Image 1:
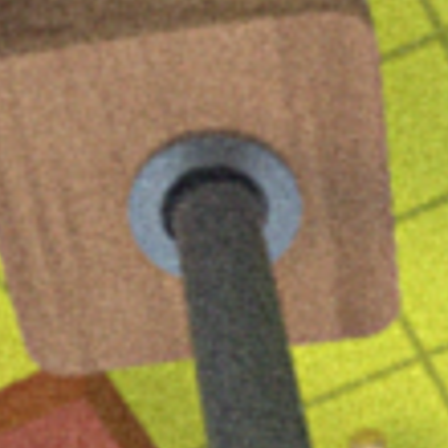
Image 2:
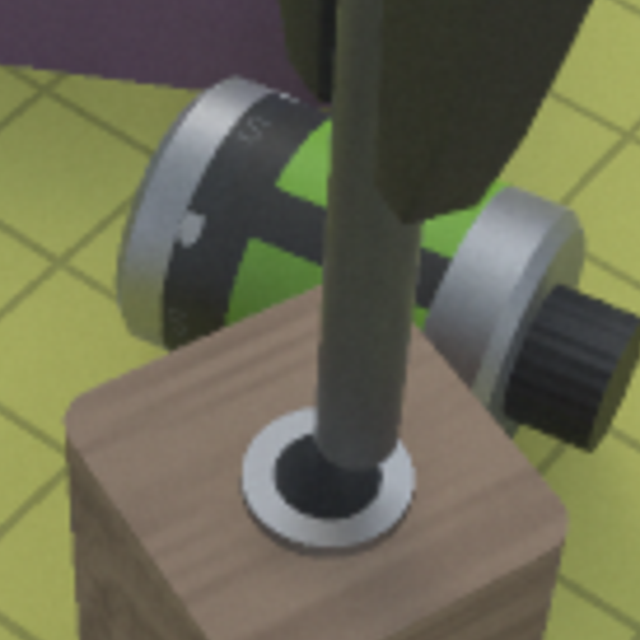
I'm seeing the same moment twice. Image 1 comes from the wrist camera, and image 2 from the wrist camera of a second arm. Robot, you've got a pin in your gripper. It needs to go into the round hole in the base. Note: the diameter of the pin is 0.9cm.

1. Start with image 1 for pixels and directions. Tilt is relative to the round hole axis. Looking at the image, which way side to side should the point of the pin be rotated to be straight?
Right
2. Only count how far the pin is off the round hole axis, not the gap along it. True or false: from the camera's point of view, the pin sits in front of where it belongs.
True
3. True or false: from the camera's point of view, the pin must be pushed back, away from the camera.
True
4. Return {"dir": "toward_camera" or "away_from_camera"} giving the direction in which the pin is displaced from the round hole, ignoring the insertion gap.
{"dir": "toward_camera"}
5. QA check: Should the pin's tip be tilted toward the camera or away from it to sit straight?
The tip should be tilted 3° away from the camera.
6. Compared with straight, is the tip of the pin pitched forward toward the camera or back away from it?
The tip is pitched forward toward the camera.
